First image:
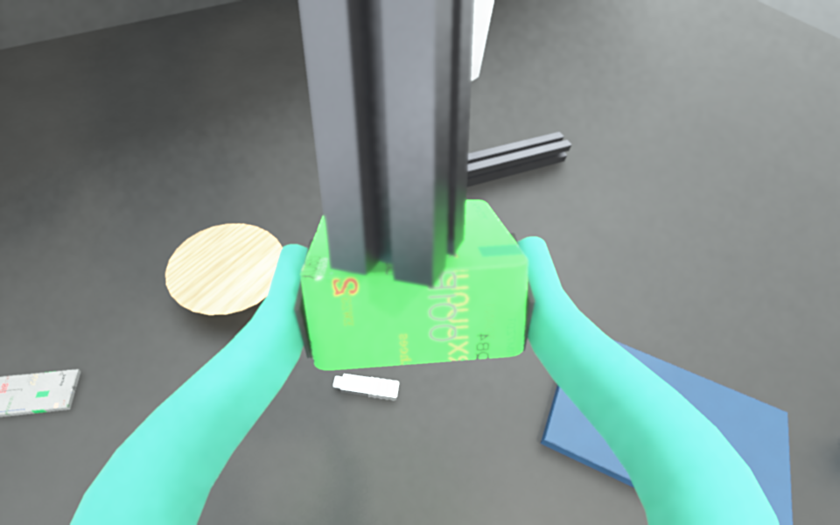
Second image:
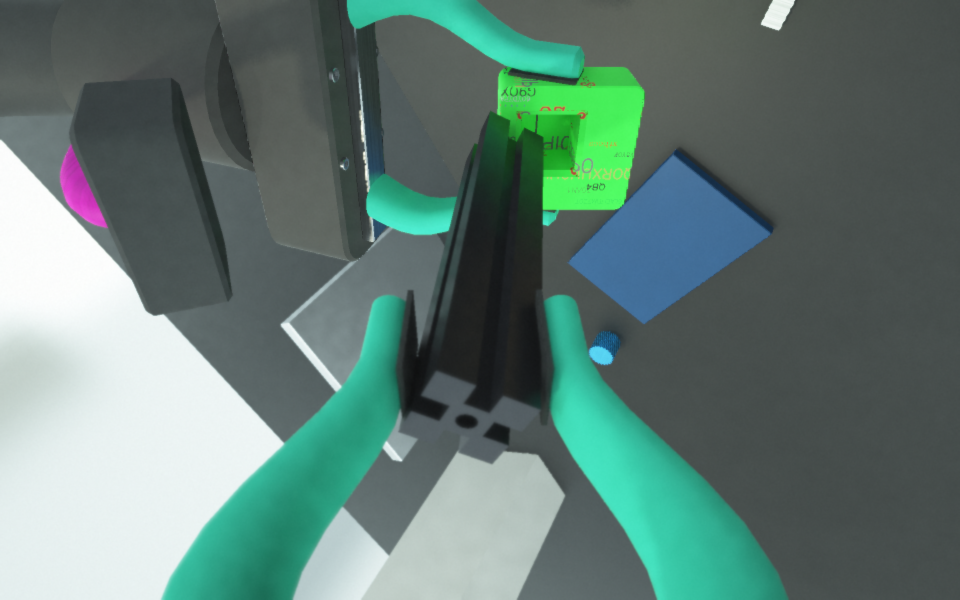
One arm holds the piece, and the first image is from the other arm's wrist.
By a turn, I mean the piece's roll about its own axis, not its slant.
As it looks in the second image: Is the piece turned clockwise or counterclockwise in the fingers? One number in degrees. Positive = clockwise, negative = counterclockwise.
24.4

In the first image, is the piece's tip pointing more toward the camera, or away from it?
Away
